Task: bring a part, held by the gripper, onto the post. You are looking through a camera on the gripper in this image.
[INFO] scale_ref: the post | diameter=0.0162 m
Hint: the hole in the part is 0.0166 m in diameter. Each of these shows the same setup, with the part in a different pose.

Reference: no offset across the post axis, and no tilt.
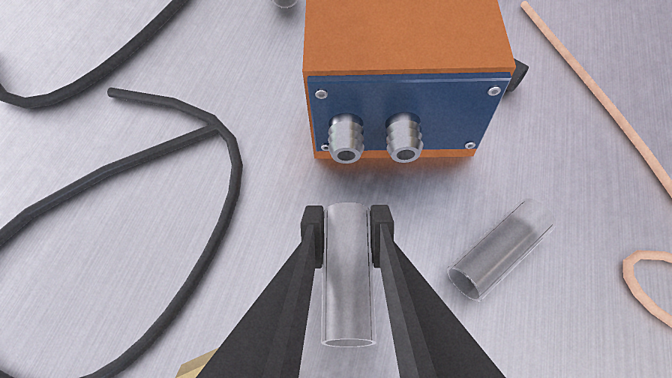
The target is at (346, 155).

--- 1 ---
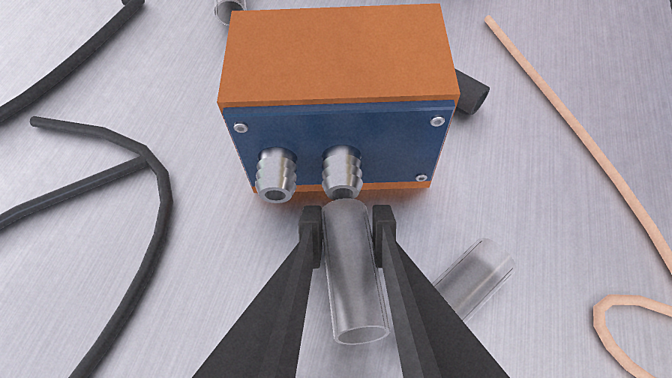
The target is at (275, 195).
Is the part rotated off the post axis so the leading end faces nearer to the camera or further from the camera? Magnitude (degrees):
further, 7 deg
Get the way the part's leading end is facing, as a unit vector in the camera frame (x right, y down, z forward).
[-0.12, -0.80, 0.59]

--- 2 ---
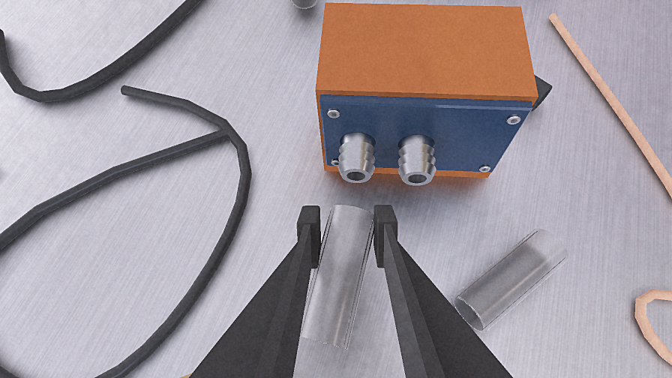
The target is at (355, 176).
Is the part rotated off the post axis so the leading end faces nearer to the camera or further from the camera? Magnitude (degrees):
nearer, 5 deg
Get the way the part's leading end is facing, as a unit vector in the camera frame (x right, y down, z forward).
[0.24, -0.91, 0.34]
